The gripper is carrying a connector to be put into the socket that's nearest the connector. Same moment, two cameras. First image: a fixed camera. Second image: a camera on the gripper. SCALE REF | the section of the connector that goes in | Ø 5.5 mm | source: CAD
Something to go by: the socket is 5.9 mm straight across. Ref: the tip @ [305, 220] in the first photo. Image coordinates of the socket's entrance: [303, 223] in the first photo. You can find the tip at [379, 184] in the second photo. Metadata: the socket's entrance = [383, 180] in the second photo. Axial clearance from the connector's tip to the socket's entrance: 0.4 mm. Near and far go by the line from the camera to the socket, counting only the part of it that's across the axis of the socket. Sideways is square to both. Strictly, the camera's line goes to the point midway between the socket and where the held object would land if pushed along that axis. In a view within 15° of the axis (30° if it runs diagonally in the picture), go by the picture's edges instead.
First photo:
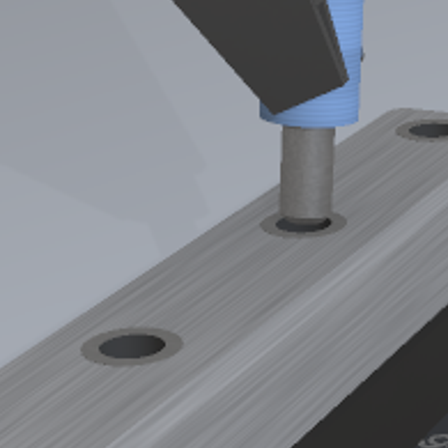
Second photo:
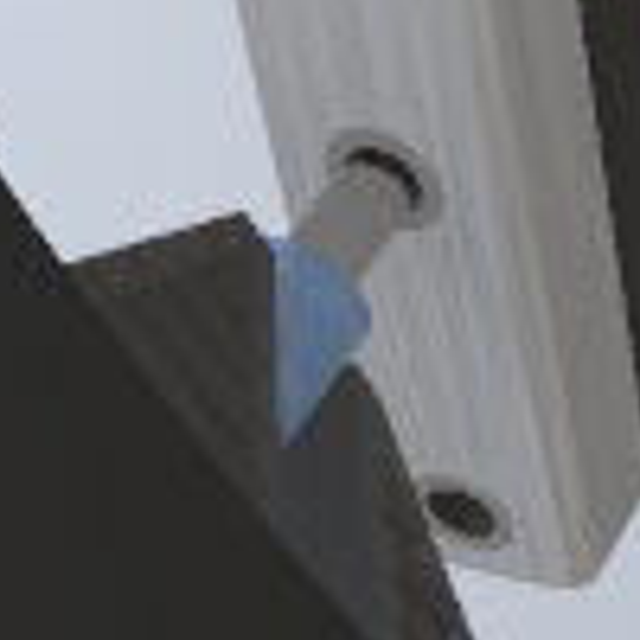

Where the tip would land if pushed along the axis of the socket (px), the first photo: [305, 223]

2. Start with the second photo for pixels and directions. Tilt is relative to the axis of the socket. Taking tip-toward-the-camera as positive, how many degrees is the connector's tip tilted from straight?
6 degrees

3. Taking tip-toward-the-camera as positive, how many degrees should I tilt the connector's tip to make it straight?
-6 degrees
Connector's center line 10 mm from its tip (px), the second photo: [307, 280]

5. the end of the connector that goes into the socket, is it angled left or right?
left

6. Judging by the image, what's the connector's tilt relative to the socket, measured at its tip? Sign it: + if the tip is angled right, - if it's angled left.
-3°
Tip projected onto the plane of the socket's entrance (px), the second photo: [382, 181]
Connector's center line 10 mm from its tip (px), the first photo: [308, 127]
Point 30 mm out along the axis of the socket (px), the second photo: [135, 453]
